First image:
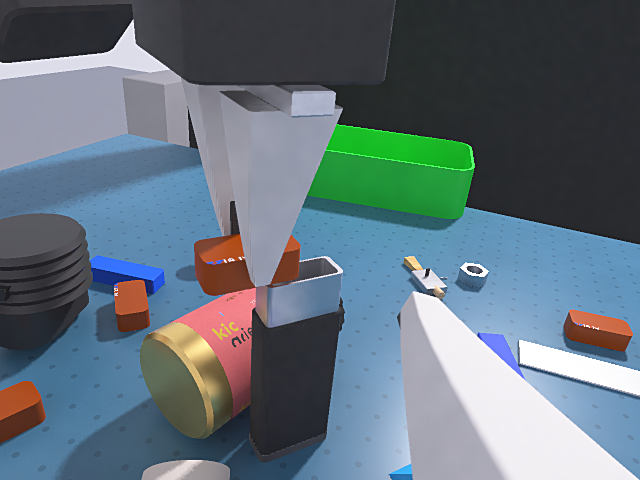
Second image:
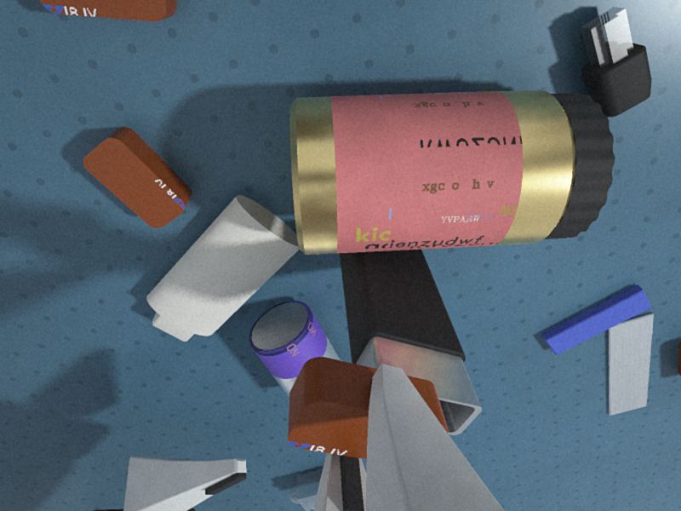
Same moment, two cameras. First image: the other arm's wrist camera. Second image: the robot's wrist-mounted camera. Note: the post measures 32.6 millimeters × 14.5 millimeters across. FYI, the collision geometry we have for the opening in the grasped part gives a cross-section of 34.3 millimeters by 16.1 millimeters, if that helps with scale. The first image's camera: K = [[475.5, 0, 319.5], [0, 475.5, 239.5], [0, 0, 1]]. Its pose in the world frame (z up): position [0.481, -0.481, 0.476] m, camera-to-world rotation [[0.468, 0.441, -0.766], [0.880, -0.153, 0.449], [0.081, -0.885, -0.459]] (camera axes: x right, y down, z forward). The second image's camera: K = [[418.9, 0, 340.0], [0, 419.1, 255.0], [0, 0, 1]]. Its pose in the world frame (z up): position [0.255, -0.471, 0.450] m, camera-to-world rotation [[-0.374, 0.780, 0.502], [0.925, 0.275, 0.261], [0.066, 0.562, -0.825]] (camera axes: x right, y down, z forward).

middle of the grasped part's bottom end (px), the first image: [247, 275]
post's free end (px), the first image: [300, 271]
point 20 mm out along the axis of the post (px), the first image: [303, 225]
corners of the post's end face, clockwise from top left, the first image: [254, 269], [327, 255], [345, 272], [268, 288]
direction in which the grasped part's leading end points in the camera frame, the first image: [-0.09, 0.88, 0.46]
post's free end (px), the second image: [422, 412]
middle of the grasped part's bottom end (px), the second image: [363, 390]
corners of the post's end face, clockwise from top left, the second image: [381, 385], [484, 407], [458, 436], [360, 417]
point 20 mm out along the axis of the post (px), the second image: [441, 483]
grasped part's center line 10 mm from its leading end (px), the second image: [367, 424]
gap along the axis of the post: 0.0002 m
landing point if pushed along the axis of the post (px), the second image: [363, 390]
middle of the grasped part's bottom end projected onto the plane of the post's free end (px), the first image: [247, 275]
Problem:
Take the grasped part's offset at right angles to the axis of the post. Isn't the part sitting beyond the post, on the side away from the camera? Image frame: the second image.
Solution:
No
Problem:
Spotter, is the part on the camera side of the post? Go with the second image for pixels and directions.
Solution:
Yes
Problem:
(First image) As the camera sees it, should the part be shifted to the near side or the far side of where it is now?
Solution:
the far side
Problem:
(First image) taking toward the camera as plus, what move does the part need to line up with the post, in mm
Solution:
-4.8 mm
